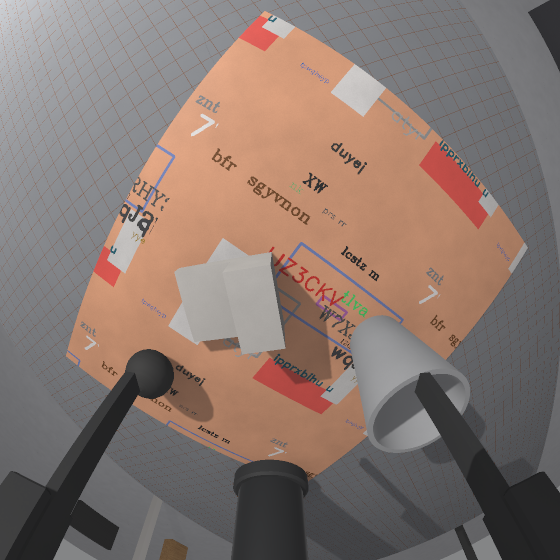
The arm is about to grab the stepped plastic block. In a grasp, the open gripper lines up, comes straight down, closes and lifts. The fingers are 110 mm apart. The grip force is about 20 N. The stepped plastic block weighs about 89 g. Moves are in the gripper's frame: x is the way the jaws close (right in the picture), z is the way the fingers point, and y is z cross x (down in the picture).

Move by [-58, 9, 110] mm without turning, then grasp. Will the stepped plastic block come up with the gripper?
No

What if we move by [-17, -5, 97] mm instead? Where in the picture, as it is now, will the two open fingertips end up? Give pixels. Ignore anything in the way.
[173, 289] and [333, 290]

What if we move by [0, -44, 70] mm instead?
[179, 238] and [375, 239]
